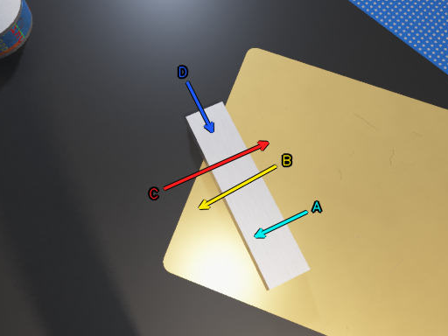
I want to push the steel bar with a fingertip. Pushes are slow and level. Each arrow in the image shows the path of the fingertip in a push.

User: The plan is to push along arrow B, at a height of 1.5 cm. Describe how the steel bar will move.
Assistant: It slides, and turns counterclockwise by about 30° (seen from above).
